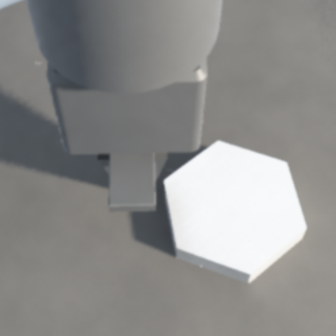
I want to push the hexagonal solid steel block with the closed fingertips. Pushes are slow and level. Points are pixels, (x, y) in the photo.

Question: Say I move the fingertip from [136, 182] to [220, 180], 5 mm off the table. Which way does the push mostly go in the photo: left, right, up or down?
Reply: right

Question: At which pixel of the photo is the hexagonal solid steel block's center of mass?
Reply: [232, 209]

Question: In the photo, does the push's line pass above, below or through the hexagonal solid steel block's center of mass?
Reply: Above it

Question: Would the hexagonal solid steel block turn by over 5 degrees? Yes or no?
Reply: Yes
